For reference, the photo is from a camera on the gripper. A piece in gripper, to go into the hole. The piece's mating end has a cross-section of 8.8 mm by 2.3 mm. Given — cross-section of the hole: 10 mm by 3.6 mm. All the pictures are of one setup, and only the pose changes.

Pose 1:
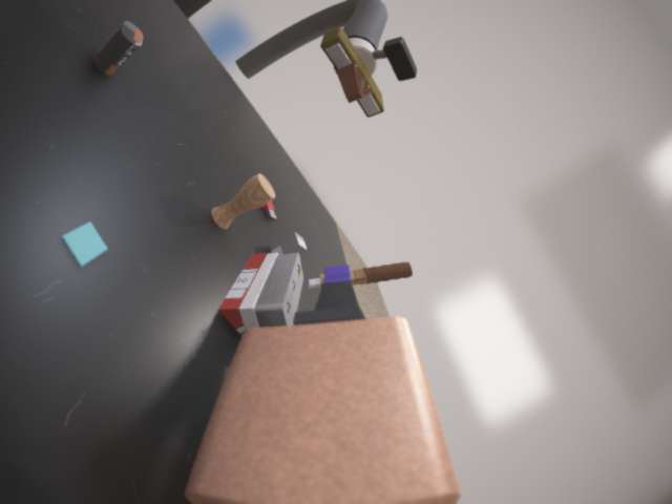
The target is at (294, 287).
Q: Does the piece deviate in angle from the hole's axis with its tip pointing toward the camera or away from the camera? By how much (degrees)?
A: 4° toward
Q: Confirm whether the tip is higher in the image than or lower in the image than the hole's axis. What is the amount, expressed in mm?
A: 2 mm higher
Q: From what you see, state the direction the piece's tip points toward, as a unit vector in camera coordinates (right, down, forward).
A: [-0.99, 0.14, -0.02]

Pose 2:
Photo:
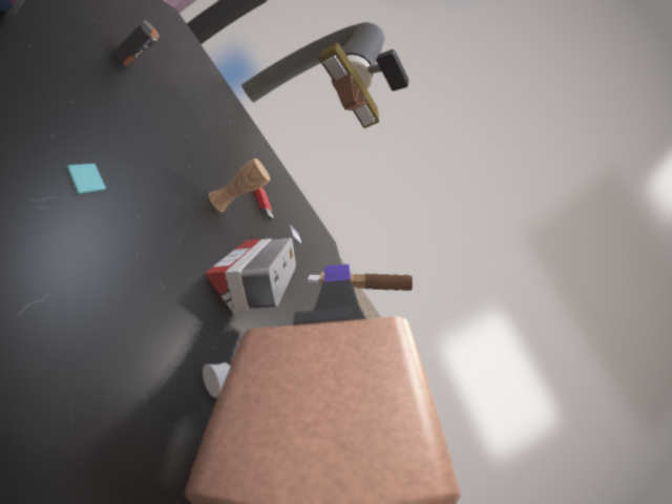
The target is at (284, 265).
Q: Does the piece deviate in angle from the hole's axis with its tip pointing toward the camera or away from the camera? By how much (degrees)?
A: 3° away
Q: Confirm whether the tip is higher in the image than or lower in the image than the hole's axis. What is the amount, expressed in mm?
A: 11 mm lower
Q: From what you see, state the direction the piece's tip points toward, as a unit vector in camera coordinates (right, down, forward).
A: [-0.99, -0.04, 0.10]
